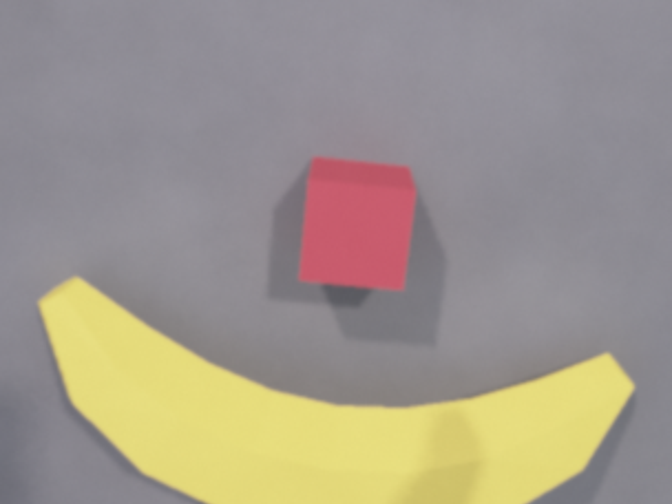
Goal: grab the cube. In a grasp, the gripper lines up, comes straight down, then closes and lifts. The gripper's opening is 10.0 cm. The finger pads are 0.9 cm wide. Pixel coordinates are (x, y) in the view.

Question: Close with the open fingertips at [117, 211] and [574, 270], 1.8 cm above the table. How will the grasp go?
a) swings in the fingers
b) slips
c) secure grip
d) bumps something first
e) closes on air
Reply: c
